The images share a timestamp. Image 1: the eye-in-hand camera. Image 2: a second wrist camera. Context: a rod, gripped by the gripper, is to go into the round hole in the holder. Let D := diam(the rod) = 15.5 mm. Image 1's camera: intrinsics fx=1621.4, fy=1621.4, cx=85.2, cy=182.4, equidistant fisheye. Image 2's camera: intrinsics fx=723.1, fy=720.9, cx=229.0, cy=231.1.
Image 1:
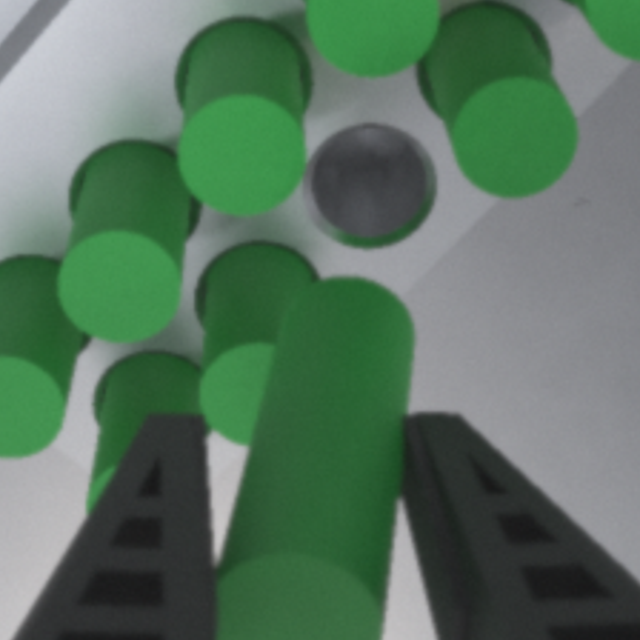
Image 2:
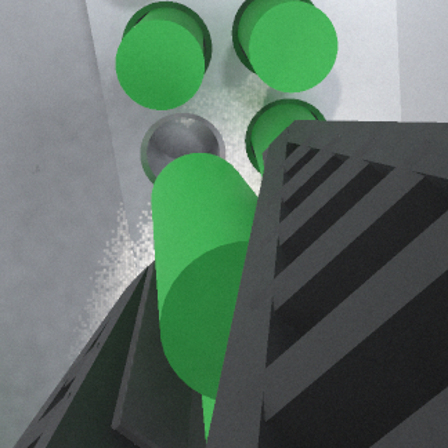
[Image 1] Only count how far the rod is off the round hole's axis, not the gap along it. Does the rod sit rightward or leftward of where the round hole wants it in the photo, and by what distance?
Leftward, 5 mm

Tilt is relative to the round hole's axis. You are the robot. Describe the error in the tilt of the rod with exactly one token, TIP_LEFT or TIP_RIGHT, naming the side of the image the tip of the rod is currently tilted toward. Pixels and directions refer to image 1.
TIP_RIGHT
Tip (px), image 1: x=347, y=336
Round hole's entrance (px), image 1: x=369, y=187
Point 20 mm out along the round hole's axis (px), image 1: x=380, y=245
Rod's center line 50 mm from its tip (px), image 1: x=298, y=598
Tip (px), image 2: x=199, y=200
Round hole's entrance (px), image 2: x=183, y=155
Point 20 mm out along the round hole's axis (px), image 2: x=181, y=180
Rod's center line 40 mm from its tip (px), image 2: x=228, y=276
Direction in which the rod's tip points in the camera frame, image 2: [-0.12, -0.25, 0.96]
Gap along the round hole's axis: 4.6 cm
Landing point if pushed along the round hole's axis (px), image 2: x=199, y=137
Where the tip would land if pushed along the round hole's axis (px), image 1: x=331, y=187

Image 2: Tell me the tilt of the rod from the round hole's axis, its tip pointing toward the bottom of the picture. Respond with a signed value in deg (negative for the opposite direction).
6

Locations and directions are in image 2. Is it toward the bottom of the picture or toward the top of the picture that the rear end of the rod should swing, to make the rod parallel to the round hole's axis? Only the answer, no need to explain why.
Down
